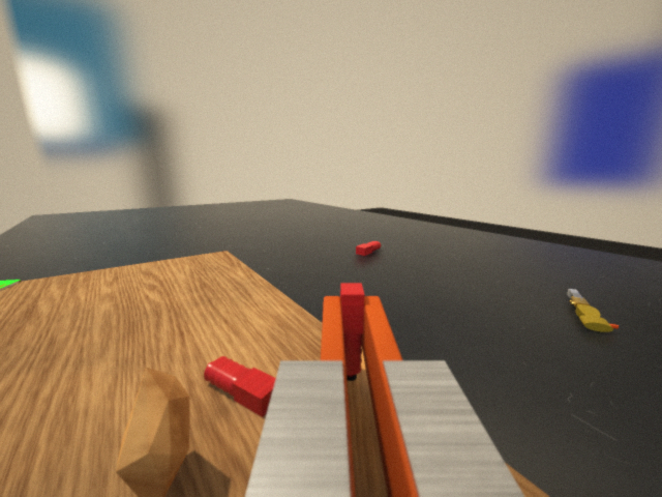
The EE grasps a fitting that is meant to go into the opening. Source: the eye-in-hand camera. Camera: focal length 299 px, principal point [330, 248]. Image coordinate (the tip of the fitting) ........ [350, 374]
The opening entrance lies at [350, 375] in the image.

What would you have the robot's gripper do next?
It's lined up and straight, so push it straight in.
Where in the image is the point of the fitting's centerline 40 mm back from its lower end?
[351, 293]
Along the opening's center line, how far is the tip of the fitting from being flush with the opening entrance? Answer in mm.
0.8 mm
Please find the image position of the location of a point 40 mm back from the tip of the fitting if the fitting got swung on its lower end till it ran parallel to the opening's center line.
[351, 293]
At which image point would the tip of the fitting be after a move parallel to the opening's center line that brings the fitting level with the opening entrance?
[350, 375]
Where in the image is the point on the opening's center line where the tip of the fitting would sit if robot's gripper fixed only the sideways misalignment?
[350, 374]
